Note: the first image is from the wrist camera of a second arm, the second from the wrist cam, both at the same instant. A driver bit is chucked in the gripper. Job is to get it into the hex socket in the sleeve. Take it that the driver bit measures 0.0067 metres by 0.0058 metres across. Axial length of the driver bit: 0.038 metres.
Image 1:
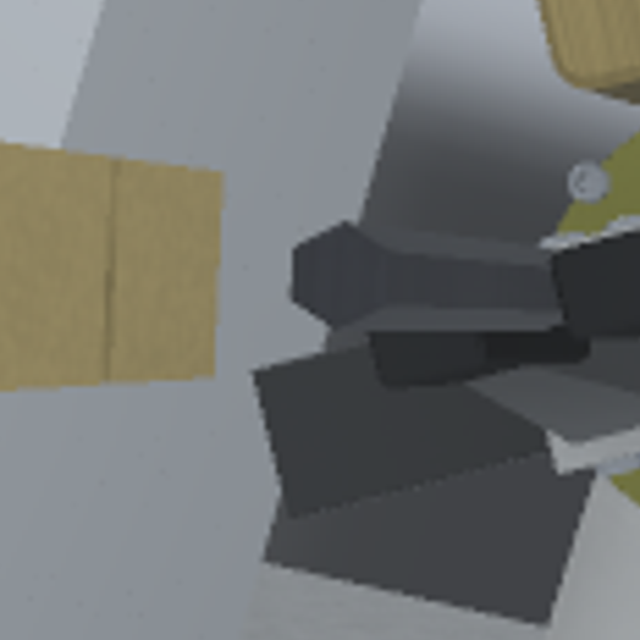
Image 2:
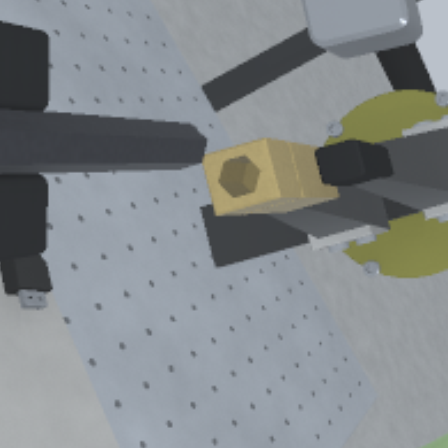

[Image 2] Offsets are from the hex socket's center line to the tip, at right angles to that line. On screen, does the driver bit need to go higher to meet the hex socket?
No
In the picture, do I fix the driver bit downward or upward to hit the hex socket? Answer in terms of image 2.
Fix it downward in the picture.
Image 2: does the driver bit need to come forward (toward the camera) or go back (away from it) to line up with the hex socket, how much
forward, 1.2 mm
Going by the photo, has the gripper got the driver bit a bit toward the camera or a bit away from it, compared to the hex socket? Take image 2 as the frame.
A bit away from the camera, 1.2 mm.
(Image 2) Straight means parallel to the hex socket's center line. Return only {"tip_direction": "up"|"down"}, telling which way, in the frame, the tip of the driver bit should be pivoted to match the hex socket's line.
{"tip_direction": "down"}
